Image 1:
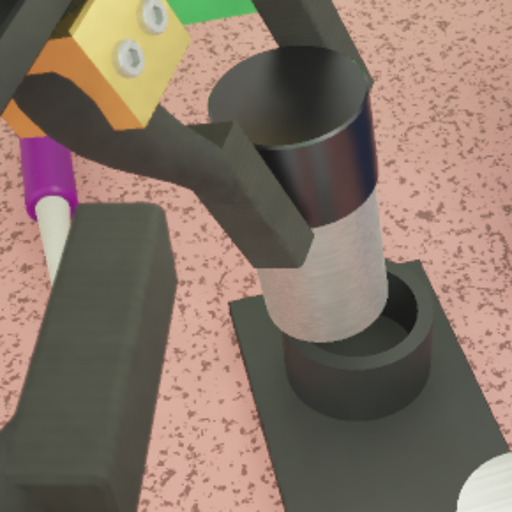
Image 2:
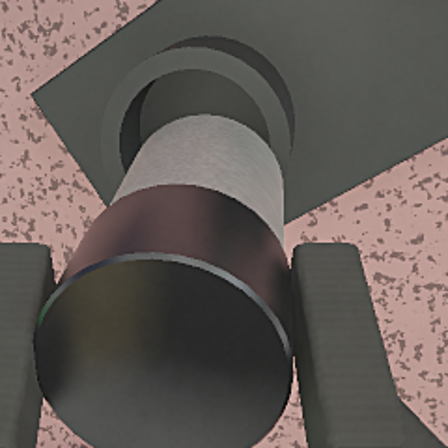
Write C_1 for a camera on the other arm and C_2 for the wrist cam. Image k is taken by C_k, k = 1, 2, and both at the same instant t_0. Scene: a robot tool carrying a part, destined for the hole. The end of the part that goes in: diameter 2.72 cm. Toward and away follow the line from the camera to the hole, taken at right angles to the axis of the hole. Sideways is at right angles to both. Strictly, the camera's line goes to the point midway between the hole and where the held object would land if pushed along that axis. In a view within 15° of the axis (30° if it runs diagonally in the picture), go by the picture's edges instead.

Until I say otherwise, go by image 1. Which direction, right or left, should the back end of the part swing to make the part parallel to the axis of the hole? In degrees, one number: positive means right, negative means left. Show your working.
Leading end at (326, 293)
50 mm back along its center line: (292, 117)
If it were straight, that would be at (316, 109)
The difference has a component of 24.2 px left
At about 5.44 px/mm, that's 24.2 / 5.44 = 4.4 mm
Its back end leans asin(4.4 / 50) = 5° that way, so its leading end points right
=> 5
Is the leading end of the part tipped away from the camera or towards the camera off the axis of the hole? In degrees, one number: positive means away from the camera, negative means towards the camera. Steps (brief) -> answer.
Leading end at (326, 293)
50 mm back along its center line: (292, 117)
If it were straight, that would be at (316, 109)
The difference has a component of 5.3 px towards the camera
At about 3.32 px/mm, that's 5.3 / 3.32 = 1.6 mm
Its back end leans asin(1.6 / 50) = 2° that way, so its leading end points away from the camera
=> 2
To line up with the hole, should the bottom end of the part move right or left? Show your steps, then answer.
Leading end at (326, 293), hole at (356, 309)
Gap along the axis ≈ 7.0 mm
Pushed straight in, it lands at (328, 314)
Its miss has a component of 28.9 px left
Scale that way ≈ 4.4 px/mm
Offset = 28.9 / 4.4 = 6.6 mm
=> right
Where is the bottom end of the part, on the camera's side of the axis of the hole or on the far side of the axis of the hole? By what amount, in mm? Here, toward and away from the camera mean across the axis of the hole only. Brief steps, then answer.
Image 1: leading end at (326, 293), hole at (356, 309)
Image 2: leading end at (205, 191), hole at (193, 149)
Let g be the gap along the axis, d the offset away from image 1's camera, and s the offset to the right in image 1
s ≈ -6.6 mm
In image 1 it looks 3.6 mm out along the axis: 0.67 g + 0.74 d + 0.02 s = 3.6
In image 2 it looks 6.0 mm across the axis (right is positive): -0.6 d - 0.8 s = 6.0
Solving: g = 6.9 mm, d = -1.2 mm
=> 1.2 mm to the camera's side
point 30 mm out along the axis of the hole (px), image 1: (354, 211)
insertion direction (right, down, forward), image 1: [0.01, 0.67, 0.74]
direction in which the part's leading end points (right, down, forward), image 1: [0.10, 0.64, 0.76]
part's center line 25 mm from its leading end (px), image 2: (189, 253)
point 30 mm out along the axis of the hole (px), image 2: (159, 198)
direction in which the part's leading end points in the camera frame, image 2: [0.13, -0.51, 0.85]
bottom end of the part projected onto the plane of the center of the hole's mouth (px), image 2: (211, 180)
